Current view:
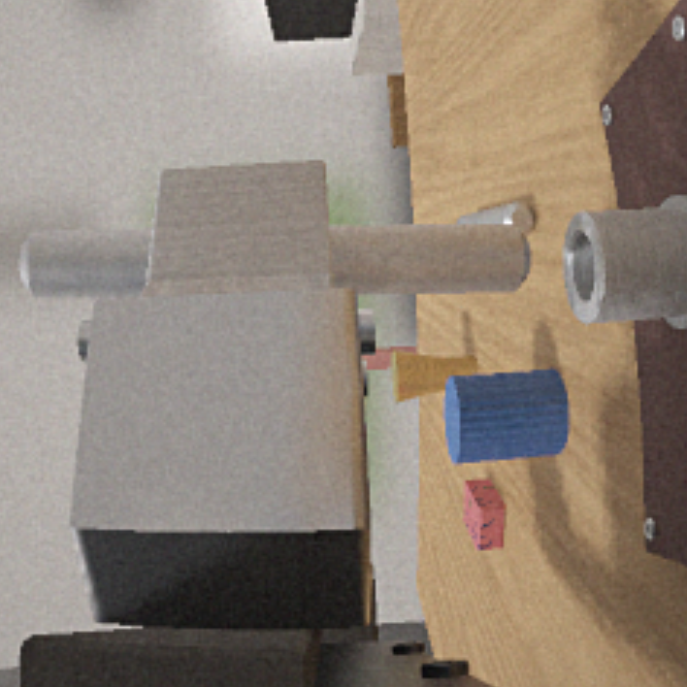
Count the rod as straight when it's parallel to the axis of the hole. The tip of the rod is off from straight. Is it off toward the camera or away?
away
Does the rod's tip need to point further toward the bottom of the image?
No
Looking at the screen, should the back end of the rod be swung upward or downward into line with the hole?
downward
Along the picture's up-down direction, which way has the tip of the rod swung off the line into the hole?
Downward
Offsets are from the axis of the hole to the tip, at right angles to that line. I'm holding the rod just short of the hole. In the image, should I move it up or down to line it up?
down
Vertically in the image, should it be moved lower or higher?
Lower
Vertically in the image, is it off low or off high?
High
